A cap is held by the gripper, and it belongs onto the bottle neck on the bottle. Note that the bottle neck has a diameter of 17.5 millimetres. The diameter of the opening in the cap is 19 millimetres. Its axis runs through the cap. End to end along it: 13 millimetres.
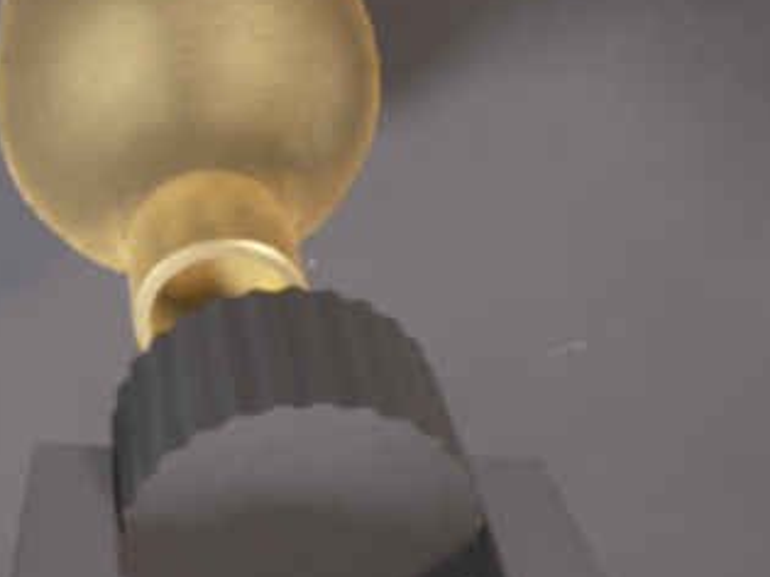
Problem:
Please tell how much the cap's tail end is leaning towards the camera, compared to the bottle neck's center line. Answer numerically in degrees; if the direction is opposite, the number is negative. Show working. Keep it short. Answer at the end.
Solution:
Leading end at (272, 421)
10 mm back along its center line: (291, 511)
If it were straight, that would be at (291, 511)
The difference has a component of 0.0 px away from the camera
At about 10.51 px/mm, that's 0.0 / 10.51 = 0.0 mm
Its tail end leans asin(0.0 / 10) = 0° that way
Final answer: 0
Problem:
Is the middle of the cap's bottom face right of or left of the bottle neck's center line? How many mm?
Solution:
right, 2.7 mm
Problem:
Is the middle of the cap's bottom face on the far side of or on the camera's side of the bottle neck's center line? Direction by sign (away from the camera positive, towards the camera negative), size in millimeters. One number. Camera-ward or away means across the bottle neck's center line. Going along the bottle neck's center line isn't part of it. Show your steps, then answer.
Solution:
Leading end at (272, 421), bottle neck at (221, 319)
Gap along the axis ≈ 27.7 mm
Pushed straight on, it lands at (235, 235)
Its miss has a component of 79.6 px towards the camera
Scale that way ≈ 8.77 px/mm
Offset = 79.6 / 8.77 = 9.1 mm
Final answer: -9.1
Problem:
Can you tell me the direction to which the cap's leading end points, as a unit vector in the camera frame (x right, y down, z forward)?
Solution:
[0.01, -0.59, 0.81]
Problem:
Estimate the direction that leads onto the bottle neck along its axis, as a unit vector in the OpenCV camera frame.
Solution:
[0.01, -0.59, 0.81]
